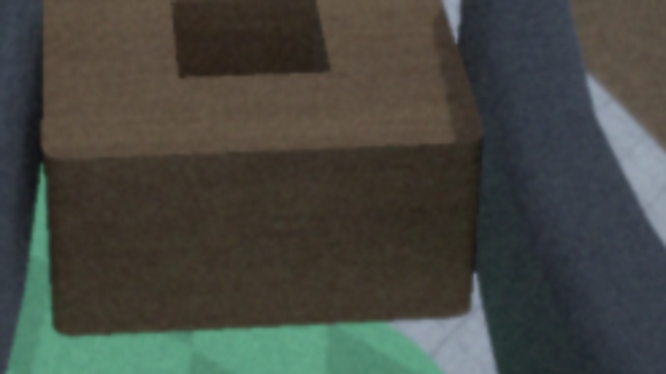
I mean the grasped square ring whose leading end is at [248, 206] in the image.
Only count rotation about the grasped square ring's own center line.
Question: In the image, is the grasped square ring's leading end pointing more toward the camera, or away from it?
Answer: away
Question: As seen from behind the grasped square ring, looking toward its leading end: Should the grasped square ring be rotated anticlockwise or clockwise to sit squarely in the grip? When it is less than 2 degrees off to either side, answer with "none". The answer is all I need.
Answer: clockwise
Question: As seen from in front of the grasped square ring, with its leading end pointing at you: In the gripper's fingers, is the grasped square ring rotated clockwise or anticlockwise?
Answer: clockwise
